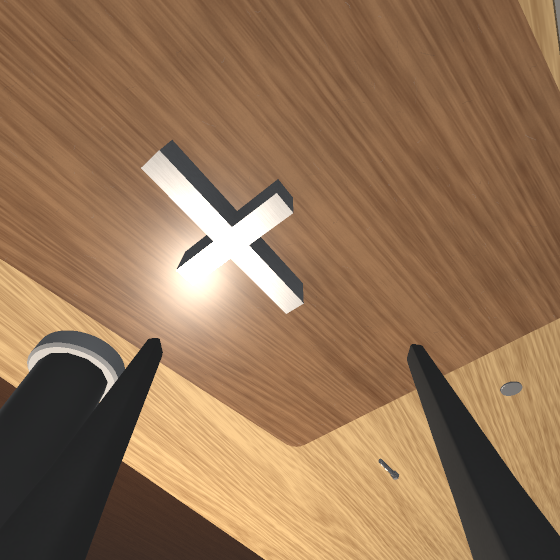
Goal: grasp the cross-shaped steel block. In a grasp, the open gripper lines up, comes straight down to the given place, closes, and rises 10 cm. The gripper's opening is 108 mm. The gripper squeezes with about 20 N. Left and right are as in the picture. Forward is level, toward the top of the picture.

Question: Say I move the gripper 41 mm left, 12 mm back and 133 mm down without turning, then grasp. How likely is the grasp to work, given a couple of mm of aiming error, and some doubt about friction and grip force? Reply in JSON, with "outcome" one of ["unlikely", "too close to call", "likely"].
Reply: {"outcome": "likely"}

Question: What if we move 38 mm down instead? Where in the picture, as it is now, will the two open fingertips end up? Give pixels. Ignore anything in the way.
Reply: (182, 295) and (388, 299)

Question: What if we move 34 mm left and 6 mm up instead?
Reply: (77, 353) and (330, 360)

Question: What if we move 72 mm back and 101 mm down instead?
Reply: (216, 321) and (354, 324)

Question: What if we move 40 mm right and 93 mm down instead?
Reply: (264, 246) and (431, 249)

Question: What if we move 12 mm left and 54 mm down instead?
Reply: (169, 278) and (361, 282)

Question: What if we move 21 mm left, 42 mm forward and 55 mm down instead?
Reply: (137, 207) and (353, 211)

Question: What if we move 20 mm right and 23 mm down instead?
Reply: (215, 313) and (437, 318)
